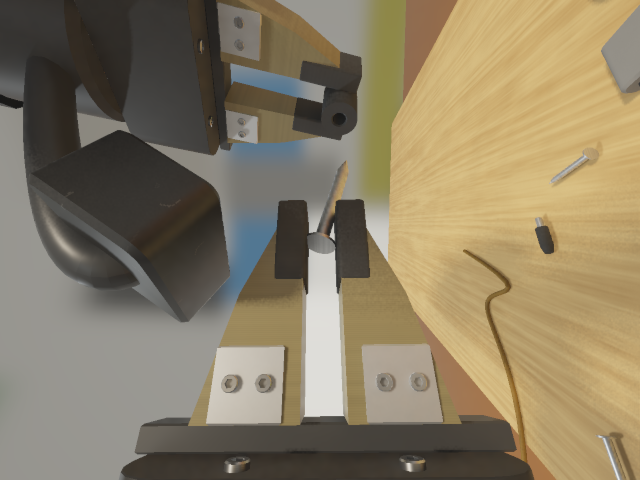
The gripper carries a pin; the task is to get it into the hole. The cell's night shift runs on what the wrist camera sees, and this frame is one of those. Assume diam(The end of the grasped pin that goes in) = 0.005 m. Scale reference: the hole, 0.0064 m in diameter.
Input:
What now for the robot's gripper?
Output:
Swing the pin's tail end 11° right and 2° away from the camera, pivoting on its tip. Shift the pin 4 mm left and 1 mm toward the camera. Then push it straight in.
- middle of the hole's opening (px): (339, 119)
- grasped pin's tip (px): (346, 160)
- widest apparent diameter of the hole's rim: 13 px
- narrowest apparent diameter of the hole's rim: 12 px
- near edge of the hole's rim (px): (339, 113)
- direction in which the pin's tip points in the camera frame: [0.26, -0.78, 0.57]
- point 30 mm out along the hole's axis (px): (337, 162)
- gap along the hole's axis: 28 mm
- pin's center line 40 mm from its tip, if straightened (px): (344, 238)
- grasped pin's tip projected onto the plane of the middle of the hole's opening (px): (347, 121)
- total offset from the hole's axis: 4 mm
